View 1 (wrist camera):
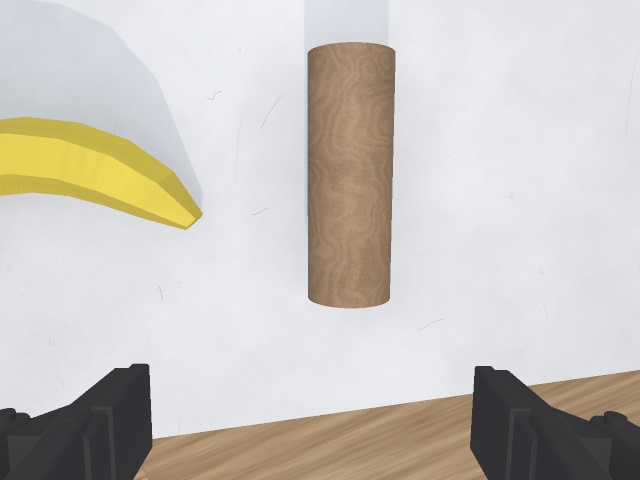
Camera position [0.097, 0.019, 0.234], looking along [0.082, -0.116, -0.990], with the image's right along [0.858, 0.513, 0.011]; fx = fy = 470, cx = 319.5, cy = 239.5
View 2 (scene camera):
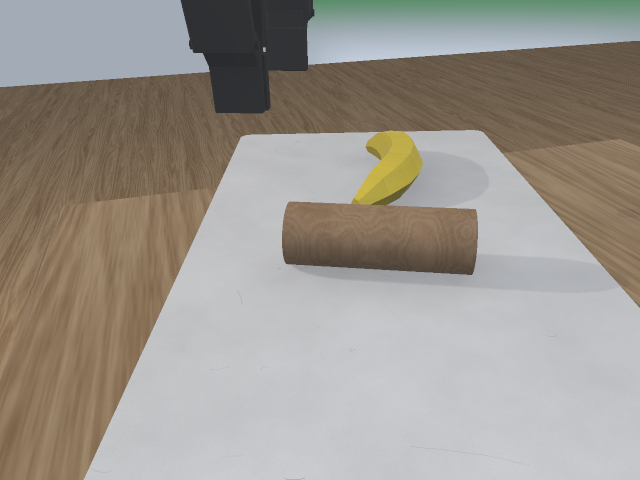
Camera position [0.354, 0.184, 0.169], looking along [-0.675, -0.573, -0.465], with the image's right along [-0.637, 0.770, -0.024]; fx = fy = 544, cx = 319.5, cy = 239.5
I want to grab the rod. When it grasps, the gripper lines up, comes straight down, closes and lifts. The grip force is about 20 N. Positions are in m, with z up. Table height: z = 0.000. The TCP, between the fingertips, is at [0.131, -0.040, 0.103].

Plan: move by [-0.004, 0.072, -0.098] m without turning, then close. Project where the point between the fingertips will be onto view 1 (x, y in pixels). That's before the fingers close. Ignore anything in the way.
[383, 183]

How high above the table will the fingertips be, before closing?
0.006 m

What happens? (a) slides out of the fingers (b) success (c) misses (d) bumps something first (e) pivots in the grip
b

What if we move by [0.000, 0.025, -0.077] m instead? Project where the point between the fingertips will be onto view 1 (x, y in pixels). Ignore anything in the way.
[341, 278]

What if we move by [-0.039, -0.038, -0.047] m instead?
[178, 379]
